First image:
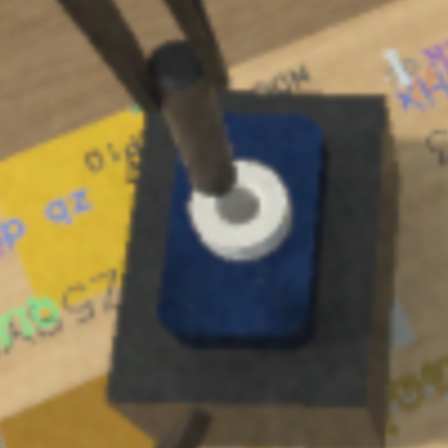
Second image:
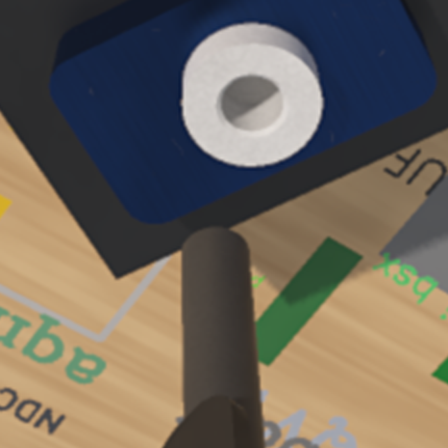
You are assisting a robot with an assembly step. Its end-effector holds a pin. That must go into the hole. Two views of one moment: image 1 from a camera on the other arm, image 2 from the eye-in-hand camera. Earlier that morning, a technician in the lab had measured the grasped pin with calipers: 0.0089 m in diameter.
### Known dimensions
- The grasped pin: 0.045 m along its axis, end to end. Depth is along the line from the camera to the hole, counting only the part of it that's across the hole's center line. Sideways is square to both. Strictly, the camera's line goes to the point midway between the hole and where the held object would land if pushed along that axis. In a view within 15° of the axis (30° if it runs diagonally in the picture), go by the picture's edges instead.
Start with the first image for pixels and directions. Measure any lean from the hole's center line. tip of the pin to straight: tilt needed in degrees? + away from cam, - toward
-4°
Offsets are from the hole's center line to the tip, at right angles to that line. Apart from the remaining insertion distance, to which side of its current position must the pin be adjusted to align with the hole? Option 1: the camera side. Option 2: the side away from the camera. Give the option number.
2
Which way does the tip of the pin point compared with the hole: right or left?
Left
